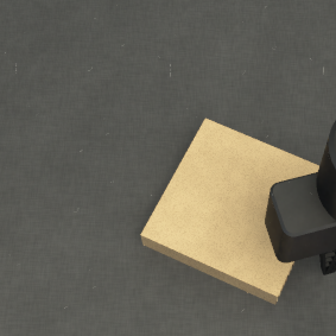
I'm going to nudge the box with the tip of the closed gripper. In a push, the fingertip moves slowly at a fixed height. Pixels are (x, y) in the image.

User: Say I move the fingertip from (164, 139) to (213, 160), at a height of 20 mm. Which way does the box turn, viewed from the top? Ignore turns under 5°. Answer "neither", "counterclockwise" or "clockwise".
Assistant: clockwise
